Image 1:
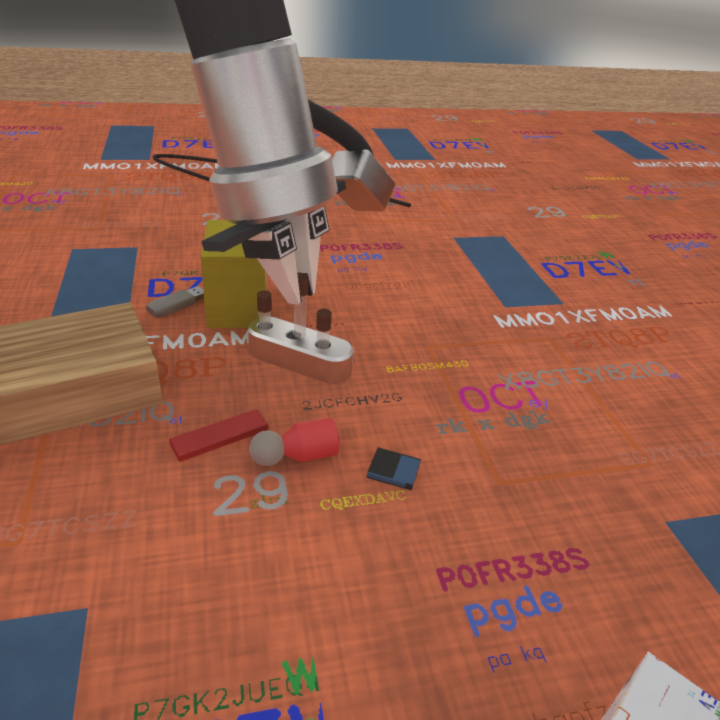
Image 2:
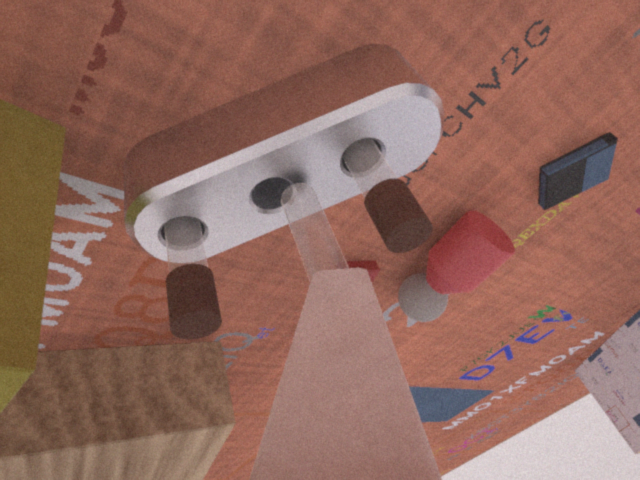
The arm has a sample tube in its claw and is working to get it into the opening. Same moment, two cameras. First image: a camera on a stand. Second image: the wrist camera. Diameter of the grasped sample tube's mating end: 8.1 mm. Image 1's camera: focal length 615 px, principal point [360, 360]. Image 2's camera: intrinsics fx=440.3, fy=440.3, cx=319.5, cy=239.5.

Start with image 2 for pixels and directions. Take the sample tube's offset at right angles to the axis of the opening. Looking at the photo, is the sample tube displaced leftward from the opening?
No
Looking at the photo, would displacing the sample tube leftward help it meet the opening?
Yes
